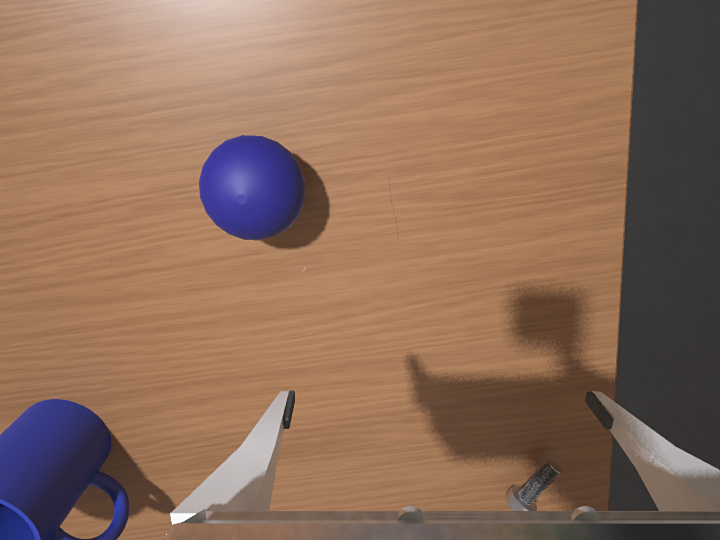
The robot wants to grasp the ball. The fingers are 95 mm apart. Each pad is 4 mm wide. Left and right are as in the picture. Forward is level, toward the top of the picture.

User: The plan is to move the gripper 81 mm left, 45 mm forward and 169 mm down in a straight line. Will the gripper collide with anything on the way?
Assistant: Yes.
